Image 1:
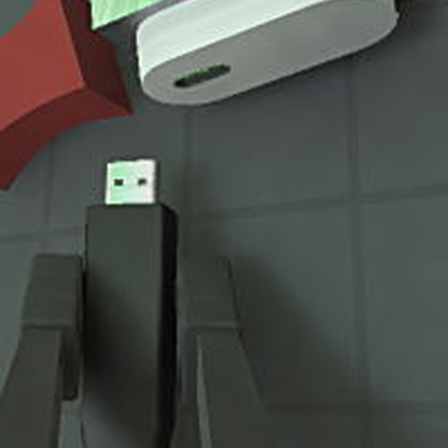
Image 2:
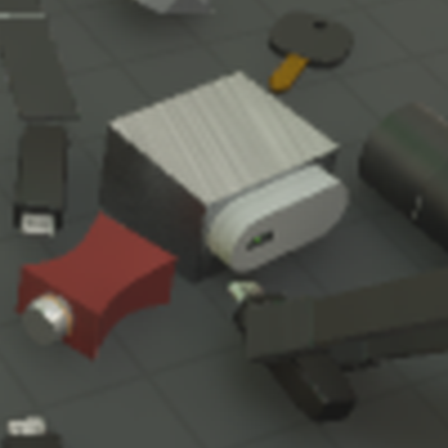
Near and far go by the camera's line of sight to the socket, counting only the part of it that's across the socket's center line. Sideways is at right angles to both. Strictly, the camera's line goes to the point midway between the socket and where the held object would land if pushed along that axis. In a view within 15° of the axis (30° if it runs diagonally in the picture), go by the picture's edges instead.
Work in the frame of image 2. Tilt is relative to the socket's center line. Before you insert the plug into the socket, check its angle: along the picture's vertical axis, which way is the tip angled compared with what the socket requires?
Up
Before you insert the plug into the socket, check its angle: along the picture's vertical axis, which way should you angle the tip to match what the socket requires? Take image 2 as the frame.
Down
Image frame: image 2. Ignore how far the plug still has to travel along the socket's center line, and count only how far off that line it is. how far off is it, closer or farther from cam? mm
closer, 9 mm
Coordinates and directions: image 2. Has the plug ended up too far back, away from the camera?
No
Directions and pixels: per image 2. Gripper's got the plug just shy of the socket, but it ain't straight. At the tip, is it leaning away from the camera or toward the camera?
Away
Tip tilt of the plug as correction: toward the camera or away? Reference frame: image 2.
As correction, the tip should be tilted 4° toward the camera.
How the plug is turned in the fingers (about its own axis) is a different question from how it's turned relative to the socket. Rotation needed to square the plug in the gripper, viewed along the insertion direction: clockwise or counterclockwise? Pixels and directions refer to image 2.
Clockwise
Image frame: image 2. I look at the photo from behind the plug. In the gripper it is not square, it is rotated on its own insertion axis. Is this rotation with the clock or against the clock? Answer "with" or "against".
against
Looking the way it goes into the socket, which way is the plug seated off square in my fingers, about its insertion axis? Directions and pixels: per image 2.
Counterclockwise
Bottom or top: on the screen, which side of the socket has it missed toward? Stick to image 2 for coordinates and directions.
bottom
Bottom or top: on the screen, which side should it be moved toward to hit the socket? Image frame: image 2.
top
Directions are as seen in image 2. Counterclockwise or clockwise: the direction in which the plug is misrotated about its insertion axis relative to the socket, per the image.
clockwise
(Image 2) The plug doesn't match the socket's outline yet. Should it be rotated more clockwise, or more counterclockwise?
It should be rotated more counterclockwise.
